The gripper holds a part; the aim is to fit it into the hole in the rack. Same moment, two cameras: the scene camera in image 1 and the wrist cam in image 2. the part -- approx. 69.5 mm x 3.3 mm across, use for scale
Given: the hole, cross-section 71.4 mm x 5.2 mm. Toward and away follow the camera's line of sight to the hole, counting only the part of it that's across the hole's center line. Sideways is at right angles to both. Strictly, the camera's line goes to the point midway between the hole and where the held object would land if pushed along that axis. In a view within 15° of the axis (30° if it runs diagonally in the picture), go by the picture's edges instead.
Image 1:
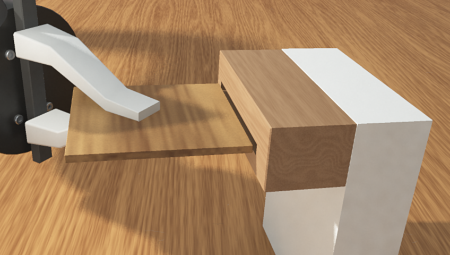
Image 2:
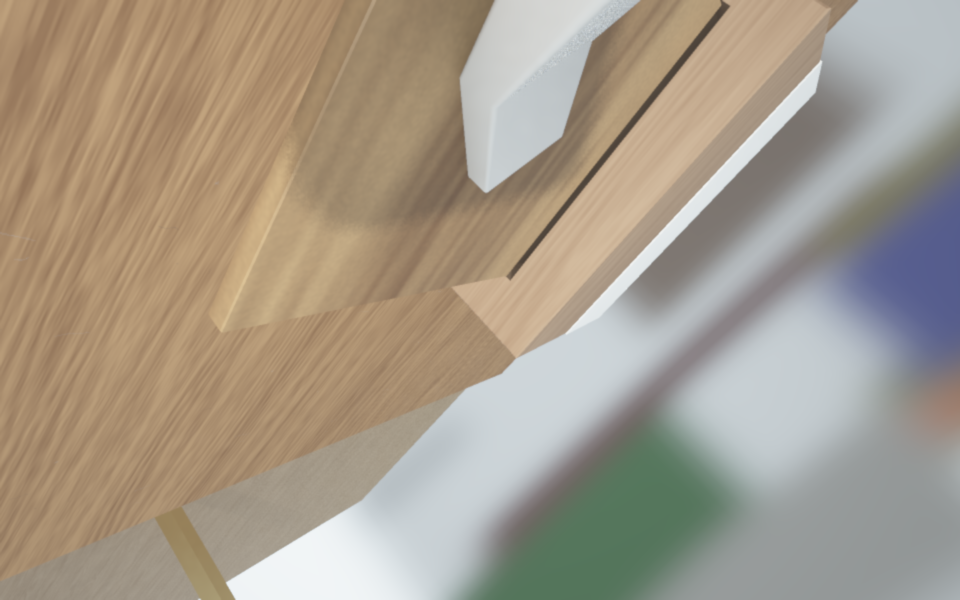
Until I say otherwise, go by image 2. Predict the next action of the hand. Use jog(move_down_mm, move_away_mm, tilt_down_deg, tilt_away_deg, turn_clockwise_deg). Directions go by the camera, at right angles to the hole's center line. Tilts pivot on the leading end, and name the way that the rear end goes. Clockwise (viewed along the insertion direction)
jog(0.0, -0.1, 0, 0, 0)
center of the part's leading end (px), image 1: (233, 113)
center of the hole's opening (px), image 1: (236, 113)
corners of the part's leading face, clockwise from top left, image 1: (218, 83), (253, 145), (252, 152), (218, 89)
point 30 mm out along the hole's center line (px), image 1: (172, 115)
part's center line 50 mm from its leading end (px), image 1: (124, 117)
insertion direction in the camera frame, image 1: [0.98, -0.04, 0.21]
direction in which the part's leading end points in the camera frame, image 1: [0.98, -0.04, 0.21]
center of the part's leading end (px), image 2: (593, 155)
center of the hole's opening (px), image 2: (595, 156)
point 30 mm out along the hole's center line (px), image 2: (537, 137)
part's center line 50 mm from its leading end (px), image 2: (467, 113)
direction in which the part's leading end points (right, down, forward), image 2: [0.51, -0.14, 0.85]
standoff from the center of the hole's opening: 1 mm
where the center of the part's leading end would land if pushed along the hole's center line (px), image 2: (595, 156)
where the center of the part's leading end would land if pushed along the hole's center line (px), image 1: (236, 113)
